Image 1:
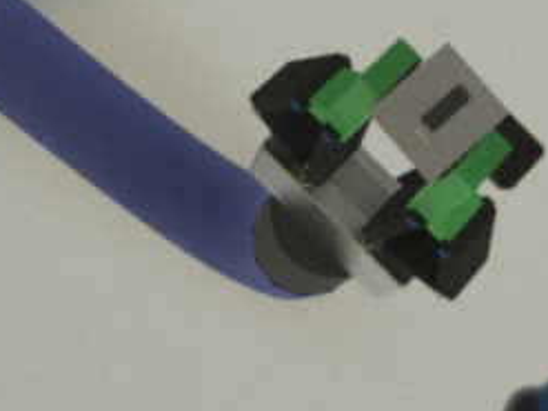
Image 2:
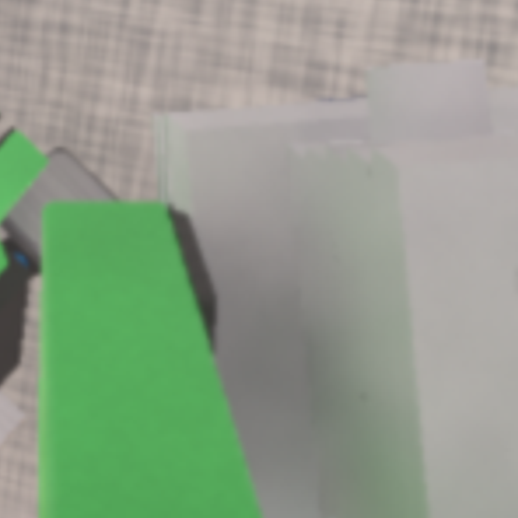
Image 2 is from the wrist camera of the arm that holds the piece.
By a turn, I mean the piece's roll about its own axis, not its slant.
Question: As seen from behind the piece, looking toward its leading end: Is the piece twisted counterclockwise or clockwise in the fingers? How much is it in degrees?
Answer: 4 degrees counterclockwise
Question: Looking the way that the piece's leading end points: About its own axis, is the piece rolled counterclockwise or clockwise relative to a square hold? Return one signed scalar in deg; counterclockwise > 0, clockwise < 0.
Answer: 4
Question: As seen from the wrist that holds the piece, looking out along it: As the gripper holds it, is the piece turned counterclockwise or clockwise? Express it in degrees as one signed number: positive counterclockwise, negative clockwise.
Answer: 4
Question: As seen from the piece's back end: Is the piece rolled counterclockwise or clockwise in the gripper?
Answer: Counterclockwise
